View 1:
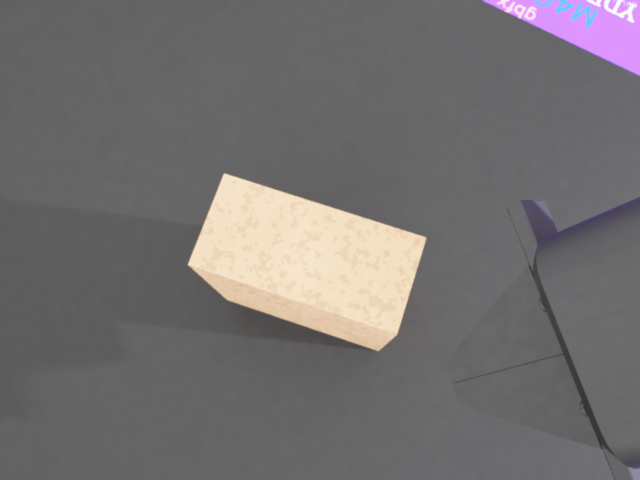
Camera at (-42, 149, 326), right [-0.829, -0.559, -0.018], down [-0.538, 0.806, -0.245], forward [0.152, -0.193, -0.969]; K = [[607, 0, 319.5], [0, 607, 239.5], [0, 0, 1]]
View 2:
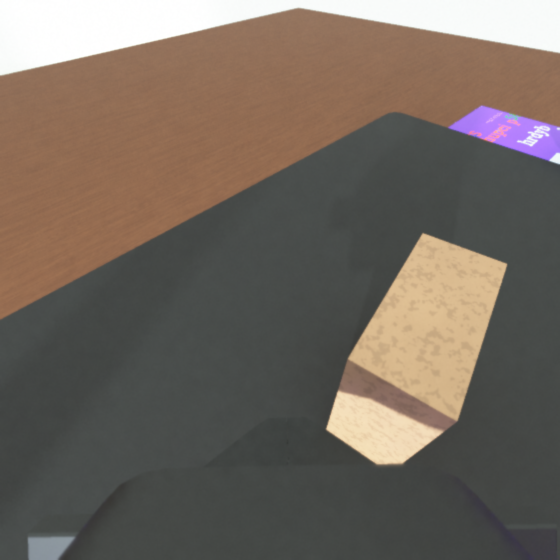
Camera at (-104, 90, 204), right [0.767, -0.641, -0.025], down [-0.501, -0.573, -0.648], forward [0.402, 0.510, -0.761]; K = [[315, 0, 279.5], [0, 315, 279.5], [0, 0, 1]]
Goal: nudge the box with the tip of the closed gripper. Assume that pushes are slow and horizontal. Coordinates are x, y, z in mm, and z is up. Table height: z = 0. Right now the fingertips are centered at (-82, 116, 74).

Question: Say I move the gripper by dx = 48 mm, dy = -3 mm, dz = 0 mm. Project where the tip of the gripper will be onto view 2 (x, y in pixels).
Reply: (375, 363)

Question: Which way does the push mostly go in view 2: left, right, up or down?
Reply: right

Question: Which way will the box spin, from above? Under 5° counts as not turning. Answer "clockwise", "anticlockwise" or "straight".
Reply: straight

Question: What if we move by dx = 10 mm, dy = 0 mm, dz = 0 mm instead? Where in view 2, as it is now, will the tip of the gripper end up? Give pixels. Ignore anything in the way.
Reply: (306, 415)

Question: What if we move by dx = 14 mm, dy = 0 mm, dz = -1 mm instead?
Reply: (313, 410)
